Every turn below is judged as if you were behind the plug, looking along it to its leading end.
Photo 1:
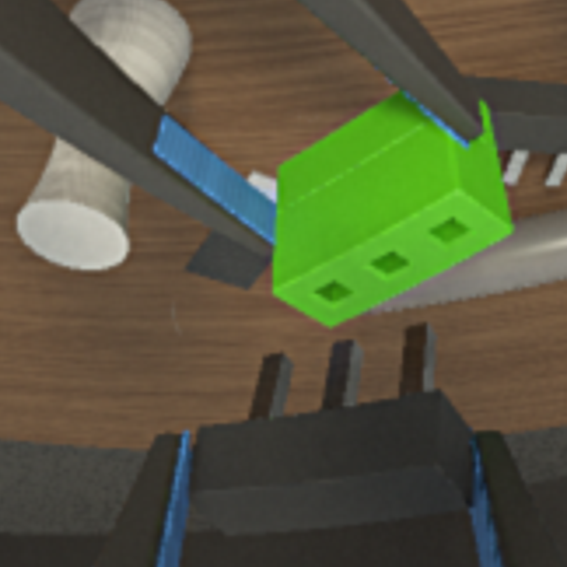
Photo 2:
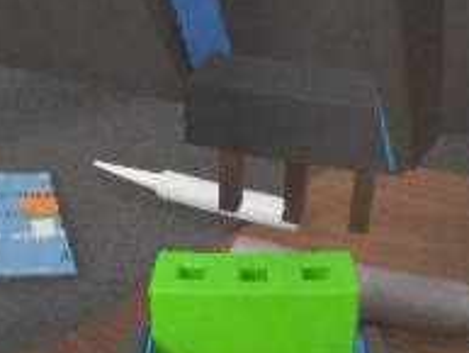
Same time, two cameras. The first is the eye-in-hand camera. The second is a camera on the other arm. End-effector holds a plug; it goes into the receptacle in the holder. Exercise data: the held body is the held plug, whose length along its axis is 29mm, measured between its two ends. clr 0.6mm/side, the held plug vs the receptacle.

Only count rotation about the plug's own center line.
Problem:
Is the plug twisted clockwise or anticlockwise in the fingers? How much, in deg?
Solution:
26° anticlockwise
